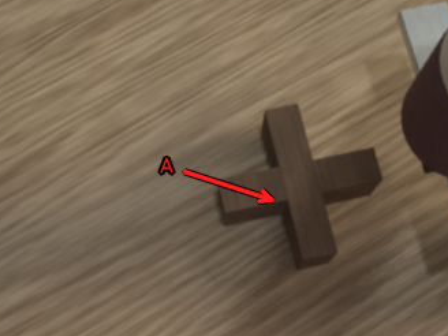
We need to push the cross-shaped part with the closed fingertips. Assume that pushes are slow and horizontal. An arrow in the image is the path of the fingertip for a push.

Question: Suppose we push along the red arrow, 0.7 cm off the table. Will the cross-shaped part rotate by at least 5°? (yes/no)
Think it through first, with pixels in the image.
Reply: The push goes from (185, 171) to (271, 199).
In the image, it goes mostly right.
The center of mass is at (297, 187). Projected to the push's height, it's at (295, 192).
The push's line passes below the center of mass.
Pushing right, below the center of mass, turns it counterclockwise.
Answer: yes
